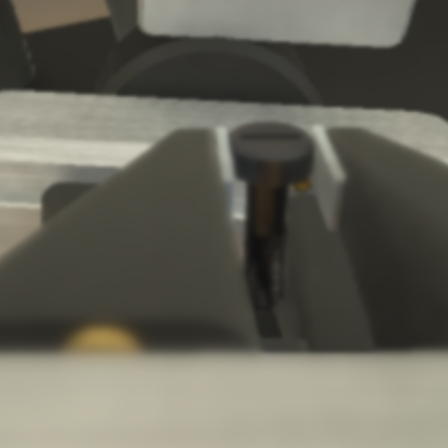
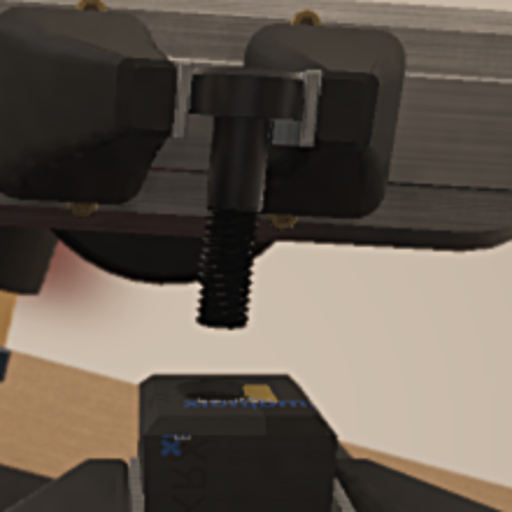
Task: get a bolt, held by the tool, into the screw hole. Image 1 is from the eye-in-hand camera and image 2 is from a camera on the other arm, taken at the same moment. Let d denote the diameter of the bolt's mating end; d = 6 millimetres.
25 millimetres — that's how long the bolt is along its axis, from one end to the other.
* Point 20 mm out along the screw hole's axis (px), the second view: x=219, y=218
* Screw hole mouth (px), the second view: x=212, y=389
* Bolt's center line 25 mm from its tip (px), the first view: x=270, y=139
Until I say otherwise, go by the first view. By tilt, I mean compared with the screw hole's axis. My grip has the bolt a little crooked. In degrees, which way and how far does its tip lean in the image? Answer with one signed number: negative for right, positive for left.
-3°
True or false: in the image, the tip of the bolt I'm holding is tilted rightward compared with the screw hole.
True
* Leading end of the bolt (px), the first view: x=261, y=300
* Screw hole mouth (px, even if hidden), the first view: x=259, y=385
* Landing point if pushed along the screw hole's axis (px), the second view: x=218, y=406
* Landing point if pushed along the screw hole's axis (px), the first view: x=255, y=353
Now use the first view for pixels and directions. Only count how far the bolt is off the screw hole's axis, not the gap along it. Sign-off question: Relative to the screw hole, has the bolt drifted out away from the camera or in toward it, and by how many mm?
Out away from the camera, 6.7 mm
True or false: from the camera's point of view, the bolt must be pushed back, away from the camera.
False
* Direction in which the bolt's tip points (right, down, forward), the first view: [0.01, 0.92, 0.40]
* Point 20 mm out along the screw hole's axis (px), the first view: x=274, y=263
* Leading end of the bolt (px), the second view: x=221, y=324
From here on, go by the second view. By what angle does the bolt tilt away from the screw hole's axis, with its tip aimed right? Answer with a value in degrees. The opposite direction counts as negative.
-3
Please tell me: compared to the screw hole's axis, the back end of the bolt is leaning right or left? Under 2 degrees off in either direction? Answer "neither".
Right
